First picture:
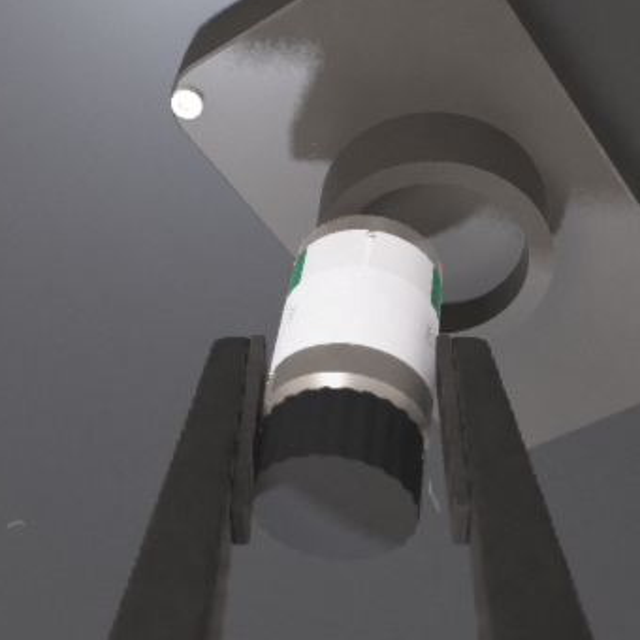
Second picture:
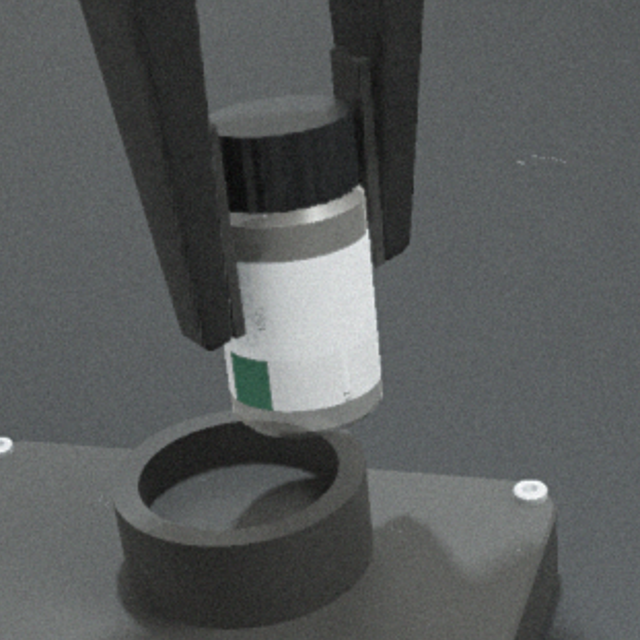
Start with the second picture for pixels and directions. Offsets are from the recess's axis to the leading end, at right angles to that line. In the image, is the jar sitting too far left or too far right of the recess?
Right

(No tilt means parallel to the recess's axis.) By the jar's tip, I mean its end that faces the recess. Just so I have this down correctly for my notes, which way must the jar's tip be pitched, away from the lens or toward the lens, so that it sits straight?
Away

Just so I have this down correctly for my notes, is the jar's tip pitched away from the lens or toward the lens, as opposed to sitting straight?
Toward
